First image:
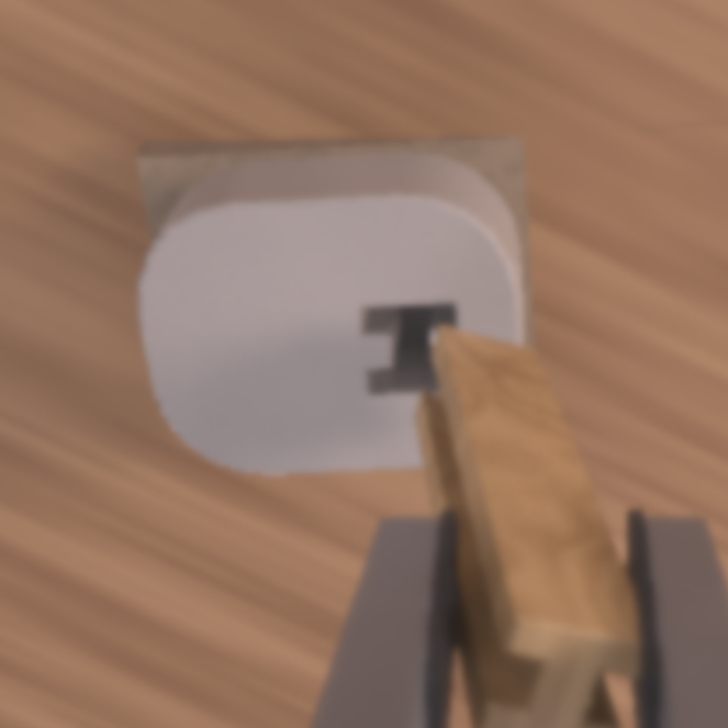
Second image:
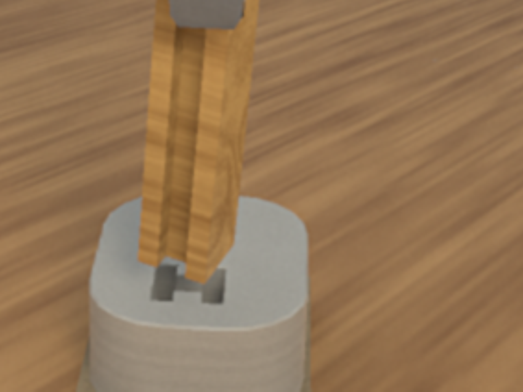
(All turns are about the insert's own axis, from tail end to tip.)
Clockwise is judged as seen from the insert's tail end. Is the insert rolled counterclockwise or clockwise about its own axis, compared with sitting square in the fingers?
clockwise
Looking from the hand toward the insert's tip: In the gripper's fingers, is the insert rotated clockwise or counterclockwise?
clockwise
